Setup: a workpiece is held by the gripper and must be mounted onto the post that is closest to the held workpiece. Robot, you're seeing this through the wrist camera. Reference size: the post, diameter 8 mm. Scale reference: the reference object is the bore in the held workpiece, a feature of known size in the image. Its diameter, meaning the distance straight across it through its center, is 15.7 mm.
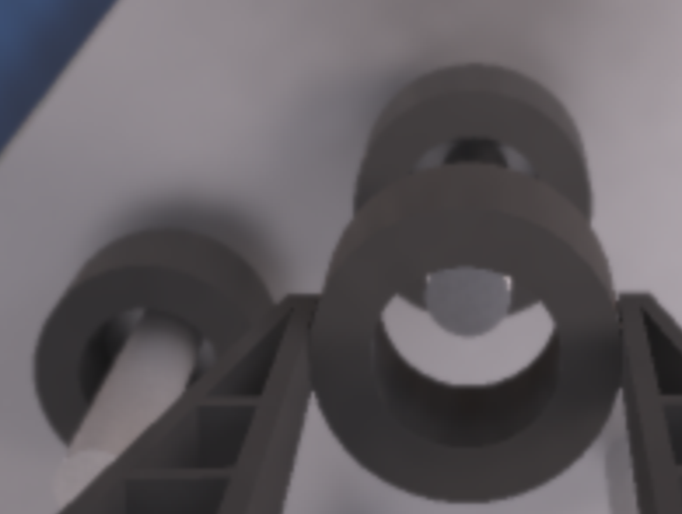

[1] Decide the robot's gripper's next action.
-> It's lined up and straight, so push it straight on.

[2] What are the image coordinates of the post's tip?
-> [467, 296]

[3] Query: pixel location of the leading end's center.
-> [469, 302]

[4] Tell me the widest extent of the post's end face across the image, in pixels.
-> 85 px

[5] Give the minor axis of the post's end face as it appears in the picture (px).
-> 80 px

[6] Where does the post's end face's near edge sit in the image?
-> [470, 256]

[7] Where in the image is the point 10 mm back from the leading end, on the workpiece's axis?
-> [466, 339]

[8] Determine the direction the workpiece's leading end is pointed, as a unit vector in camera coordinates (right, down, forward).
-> [0.01, -0.30, 0.95]

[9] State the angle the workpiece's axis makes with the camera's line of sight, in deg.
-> 18.2°

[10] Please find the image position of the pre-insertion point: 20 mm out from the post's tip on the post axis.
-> [463, 370]

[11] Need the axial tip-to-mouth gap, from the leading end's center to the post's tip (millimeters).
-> 8 mm

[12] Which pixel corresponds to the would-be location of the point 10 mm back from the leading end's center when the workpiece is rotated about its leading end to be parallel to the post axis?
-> [467, 339]
